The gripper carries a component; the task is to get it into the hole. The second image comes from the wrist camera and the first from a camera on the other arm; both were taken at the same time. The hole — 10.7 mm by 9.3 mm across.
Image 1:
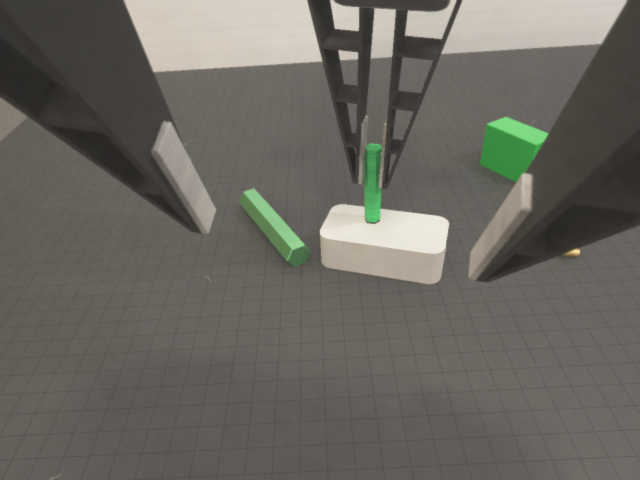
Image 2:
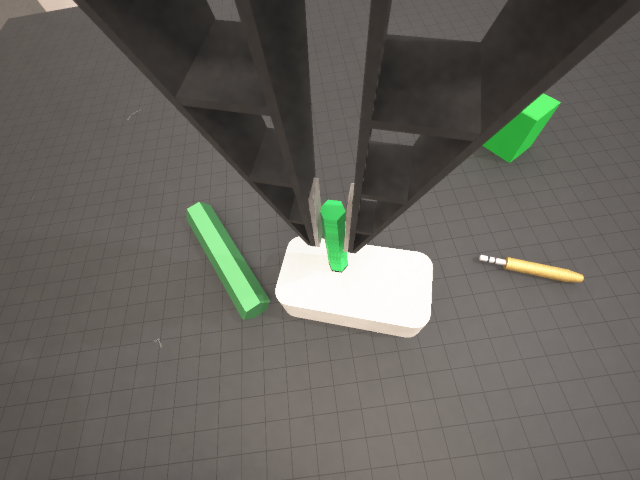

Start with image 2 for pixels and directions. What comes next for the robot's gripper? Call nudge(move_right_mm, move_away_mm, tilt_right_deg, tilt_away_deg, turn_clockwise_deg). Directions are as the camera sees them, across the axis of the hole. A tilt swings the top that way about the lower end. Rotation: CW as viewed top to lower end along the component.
nudge(0.0, 0.1, 0, 0, 0)
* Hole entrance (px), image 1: (372, 219)
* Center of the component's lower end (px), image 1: (372, 218)
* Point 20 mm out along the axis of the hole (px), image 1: (372, 193)
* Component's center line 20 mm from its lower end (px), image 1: (372, 191)
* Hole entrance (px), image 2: (338, 263)
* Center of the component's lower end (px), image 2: (338, 263)
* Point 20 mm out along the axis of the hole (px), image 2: (336, 246)
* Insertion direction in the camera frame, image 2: [0.10, 0.47, 0.88]
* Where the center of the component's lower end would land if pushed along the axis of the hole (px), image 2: (338, 264)
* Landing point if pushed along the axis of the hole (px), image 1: (372, 219)
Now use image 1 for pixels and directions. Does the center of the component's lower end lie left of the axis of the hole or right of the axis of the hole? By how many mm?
0.0 mm
